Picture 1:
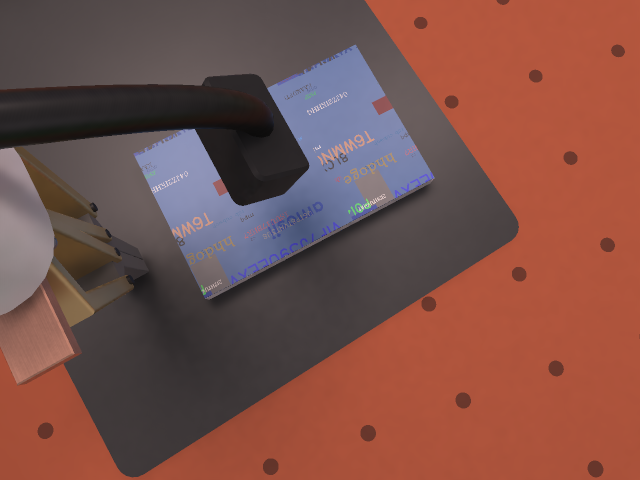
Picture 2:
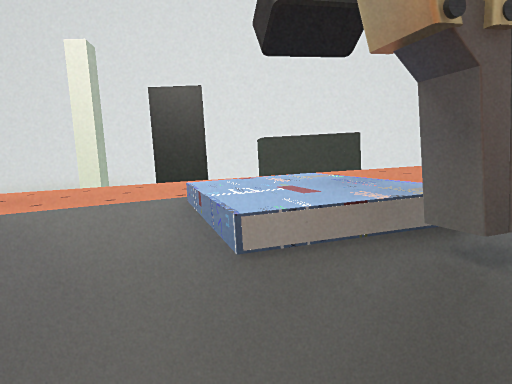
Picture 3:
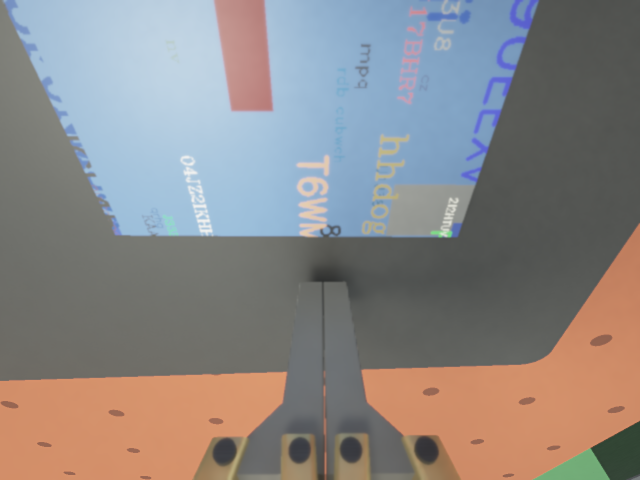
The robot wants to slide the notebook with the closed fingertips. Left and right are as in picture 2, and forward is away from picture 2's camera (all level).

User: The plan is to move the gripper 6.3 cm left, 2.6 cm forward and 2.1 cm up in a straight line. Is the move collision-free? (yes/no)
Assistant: yes
